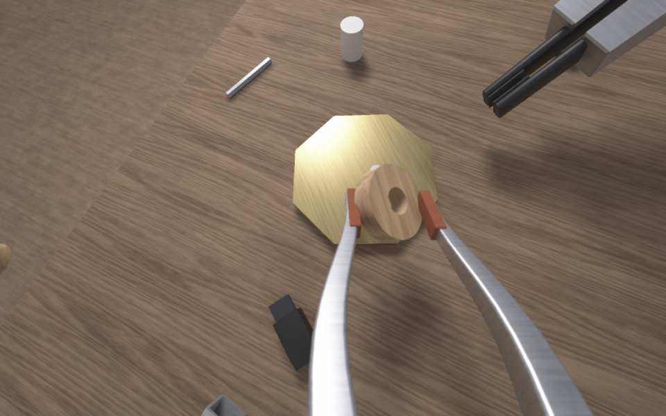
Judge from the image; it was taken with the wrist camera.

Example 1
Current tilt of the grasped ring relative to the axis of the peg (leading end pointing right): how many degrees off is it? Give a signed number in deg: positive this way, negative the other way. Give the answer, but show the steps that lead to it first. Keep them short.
Leading end at (382, 205)
10 mm back along its center line: (396, 201)
If it were straight, that would be at (384, 199)
The difference has a component of 12.1 px right
At about 1.98 px/mm, that's 12.1 / 1.98 = 6.1 mm
Its back end leans asin(6.1 / 10) = 38° that way, so its leading end points left
Answer: -38
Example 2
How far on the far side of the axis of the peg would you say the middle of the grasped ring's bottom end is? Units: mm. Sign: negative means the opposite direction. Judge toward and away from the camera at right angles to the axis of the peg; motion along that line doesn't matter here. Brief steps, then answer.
Leading end at (382, 205), peg at (376, 170)
Gap along the axis ≈ 22.8 mm
Pushed straight on, it lands at (378, 216)
Its miss has a component of 43.8 px closer to the camera
Scale that way ≈ 1.42 px/mm
Offset = 43.8 / 1.42 = 30.8 mm
Answer: -30.8
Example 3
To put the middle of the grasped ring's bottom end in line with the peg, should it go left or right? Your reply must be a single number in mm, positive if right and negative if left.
-8.9
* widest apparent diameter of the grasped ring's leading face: 73 px
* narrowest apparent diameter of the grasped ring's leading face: 49 px
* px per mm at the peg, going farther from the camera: 1.3
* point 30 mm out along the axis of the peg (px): (381, 147)
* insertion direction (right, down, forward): [0.06, 0.31, 0.95]
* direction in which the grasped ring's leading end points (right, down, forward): [-0.58, 0.21, 0.79]
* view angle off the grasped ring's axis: 48°
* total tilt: 39°
